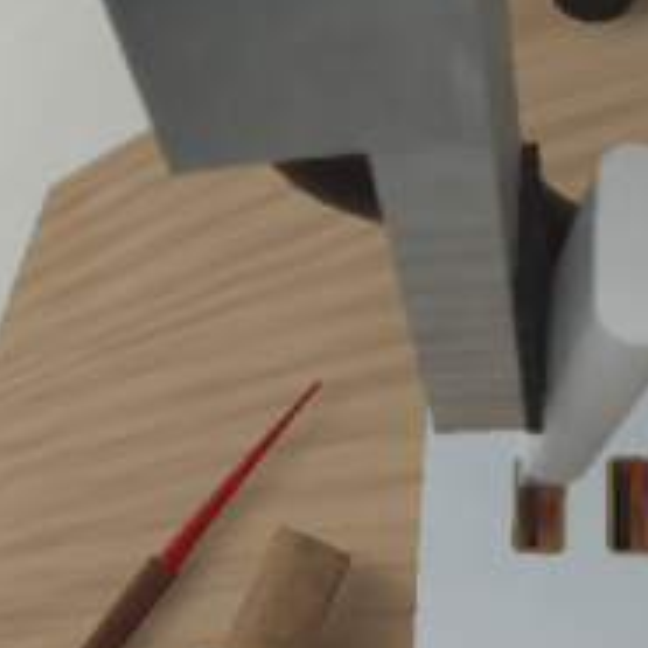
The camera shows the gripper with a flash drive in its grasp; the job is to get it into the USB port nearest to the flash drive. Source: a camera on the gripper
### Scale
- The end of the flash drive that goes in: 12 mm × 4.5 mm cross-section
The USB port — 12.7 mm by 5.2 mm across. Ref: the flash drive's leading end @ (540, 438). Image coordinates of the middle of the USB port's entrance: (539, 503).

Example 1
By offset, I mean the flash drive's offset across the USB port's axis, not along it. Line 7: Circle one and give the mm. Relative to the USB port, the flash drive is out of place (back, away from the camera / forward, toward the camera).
Back, away from the camera, 2.6 mm
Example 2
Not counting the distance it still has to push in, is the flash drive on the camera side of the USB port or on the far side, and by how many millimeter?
On the far side, 2.6 mm.
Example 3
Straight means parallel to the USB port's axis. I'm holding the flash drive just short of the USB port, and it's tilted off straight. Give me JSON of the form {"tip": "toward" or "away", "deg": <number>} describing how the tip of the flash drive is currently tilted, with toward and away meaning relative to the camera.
{"tip": "away", "deg": 13}
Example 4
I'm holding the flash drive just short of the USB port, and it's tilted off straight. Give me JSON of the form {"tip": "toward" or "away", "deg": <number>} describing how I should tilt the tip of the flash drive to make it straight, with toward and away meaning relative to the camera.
{"tip": "toward", "deg": 13}
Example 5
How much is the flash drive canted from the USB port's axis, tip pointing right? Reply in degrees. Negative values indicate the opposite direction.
-8
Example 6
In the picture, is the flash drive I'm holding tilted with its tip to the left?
Yes
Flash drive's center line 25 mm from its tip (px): (577, 367)
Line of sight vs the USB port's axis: 26°
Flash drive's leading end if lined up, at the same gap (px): (540, 458)
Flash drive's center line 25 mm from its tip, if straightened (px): (542, 317)
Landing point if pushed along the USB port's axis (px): (539, 485)
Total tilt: 15°
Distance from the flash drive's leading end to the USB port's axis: 0.26 cm
